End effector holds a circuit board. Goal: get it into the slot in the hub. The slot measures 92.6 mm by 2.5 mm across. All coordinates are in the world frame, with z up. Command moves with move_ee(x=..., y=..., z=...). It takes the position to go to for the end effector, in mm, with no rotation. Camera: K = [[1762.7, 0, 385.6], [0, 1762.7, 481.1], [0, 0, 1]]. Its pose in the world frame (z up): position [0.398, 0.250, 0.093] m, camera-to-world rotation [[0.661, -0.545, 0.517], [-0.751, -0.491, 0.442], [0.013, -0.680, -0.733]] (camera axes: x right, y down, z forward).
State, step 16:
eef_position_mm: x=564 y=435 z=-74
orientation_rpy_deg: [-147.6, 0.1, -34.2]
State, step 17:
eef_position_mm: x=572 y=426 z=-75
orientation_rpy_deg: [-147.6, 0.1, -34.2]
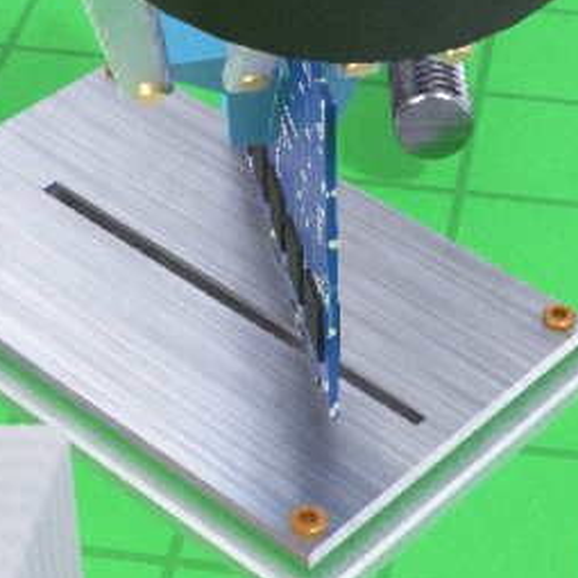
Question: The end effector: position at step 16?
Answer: x=564 y=435 z=-74
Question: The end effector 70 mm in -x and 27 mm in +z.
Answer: move_ee(x=502, y=426, z=-48)
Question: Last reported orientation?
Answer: [-147.6, 0.1, -34.2]
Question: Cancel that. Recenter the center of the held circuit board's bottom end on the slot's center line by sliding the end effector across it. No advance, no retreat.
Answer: move_ee(x=559, y=426, z=-75)
